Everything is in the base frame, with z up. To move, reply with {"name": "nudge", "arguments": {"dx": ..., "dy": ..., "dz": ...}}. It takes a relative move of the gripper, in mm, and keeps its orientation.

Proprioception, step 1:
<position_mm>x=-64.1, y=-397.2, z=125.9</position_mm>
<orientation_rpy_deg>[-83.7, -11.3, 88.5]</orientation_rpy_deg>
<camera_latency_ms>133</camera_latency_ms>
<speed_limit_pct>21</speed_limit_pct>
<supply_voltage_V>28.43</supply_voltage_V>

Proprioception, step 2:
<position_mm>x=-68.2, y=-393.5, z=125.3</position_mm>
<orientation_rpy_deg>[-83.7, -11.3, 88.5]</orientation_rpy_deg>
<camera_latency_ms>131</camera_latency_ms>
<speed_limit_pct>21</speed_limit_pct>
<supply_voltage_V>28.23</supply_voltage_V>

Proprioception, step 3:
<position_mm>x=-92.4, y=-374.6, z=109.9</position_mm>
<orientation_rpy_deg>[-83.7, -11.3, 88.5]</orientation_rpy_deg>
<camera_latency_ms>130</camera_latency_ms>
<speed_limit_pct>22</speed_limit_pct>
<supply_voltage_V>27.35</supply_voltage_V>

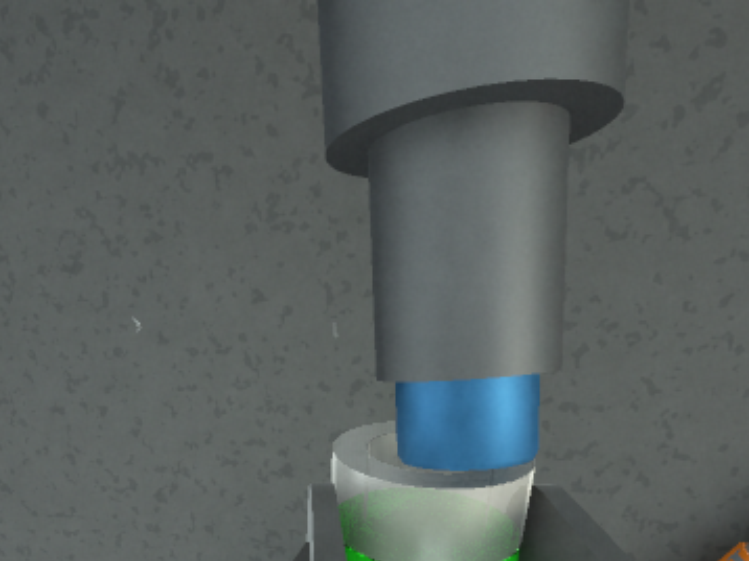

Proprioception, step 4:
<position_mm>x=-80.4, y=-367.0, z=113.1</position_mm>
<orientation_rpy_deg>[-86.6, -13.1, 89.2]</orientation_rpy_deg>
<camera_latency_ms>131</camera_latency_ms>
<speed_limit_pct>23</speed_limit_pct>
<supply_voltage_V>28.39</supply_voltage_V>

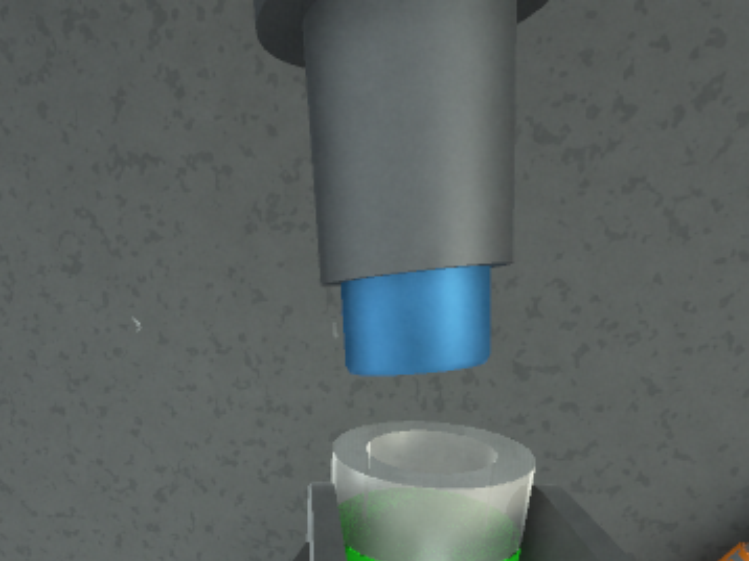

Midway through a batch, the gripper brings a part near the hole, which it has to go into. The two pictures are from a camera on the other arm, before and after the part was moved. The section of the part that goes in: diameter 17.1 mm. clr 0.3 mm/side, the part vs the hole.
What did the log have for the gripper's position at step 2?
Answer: x=-68.2, y=-393.5, z=125.3
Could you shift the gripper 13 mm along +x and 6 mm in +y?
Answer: {"name": "nudge", "arguments": {"dx": 13.0, "dy": 6.0, "dz": 0.0}}
